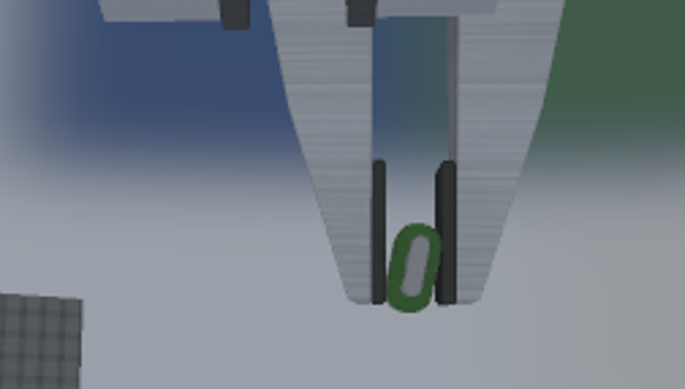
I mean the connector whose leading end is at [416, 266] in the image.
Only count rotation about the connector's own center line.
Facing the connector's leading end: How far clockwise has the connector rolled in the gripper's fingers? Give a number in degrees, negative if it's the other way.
+11

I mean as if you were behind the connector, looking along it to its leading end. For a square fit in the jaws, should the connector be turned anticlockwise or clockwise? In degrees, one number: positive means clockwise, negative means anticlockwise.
+11
